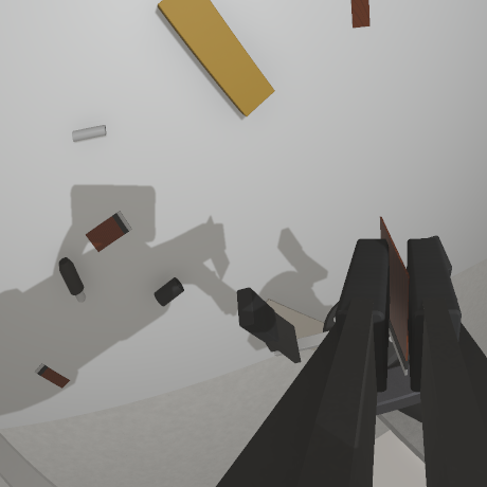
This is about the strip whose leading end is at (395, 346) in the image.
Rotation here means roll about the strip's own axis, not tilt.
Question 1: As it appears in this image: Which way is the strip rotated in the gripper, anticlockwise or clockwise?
anticlockwise
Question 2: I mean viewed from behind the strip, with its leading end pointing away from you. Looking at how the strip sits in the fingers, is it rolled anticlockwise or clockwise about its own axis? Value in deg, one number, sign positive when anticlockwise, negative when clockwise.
+17.4
